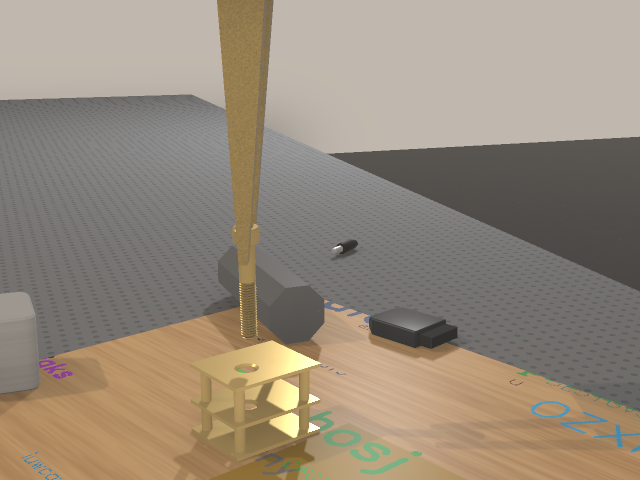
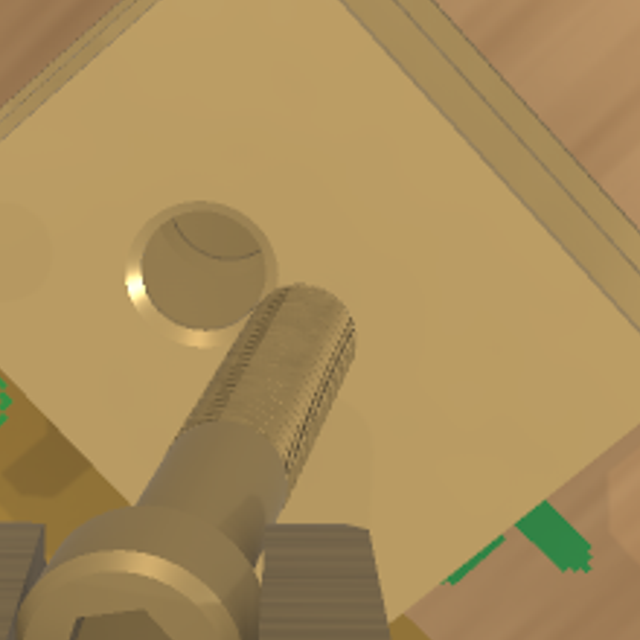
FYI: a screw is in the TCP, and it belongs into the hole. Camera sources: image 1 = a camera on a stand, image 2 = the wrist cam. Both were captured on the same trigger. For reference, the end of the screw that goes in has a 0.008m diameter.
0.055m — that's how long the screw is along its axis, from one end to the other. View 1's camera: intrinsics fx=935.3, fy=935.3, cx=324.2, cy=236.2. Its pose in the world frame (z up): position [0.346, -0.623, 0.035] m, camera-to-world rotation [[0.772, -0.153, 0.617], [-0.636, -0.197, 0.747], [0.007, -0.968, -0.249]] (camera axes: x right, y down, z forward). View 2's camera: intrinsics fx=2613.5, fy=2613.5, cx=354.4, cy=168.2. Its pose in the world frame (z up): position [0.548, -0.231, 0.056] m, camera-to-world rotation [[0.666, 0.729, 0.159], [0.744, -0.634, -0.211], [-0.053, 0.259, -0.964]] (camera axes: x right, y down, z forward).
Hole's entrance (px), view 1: (246, 368)
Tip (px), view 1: (249, 336)
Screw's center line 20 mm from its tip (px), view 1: (248, 297)
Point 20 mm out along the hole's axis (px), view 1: (246, 327)
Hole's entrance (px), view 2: (202, 274)
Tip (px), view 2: (303, 334)
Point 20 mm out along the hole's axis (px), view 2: (170, 362)
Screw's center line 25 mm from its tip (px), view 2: (235, 461)
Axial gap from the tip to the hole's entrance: 12.7 mm
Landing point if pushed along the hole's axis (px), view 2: (315, 281)
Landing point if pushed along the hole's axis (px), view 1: (249, 361)
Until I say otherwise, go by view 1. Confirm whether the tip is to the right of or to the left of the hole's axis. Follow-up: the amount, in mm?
1.4 mm right
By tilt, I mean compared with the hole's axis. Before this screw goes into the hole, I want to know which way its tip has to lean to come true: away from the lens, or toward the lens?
Toward the lens
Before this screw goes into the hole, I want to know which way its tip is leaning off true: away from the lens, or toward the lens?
Away from the lens
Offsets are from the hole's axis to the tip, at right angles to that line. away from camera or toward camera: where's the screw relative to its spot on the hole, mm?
away from camera, 8.5 mm
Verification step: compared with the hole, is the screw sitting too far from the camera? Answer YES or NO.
YES
